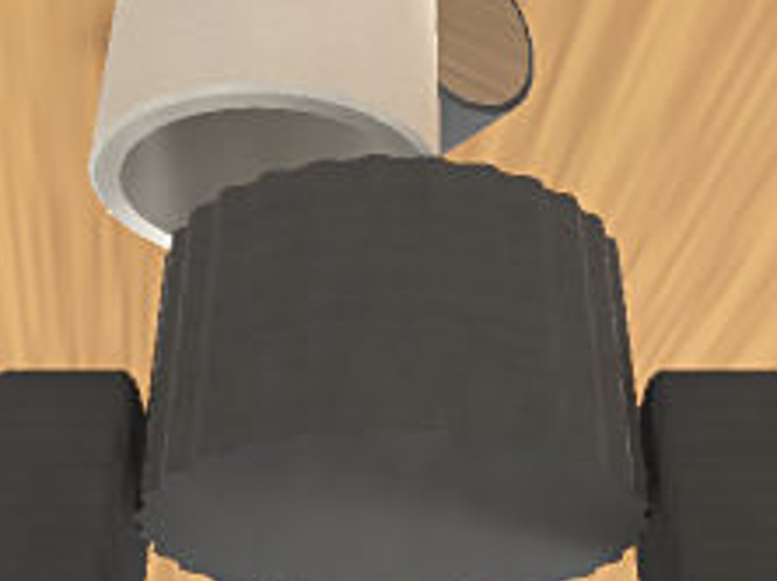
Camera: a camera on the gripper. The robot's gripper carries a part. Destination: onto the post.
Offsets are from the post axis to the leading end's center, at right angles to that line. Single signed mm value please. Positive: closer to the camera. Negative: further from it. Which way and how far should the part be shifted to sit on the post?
-1.0

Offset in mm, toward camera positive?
1.0 mm

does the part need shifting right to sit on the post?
no

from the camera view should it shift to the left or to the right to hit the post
to the left

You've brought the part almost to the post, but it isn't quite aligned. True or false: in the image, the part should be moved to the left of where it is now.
True
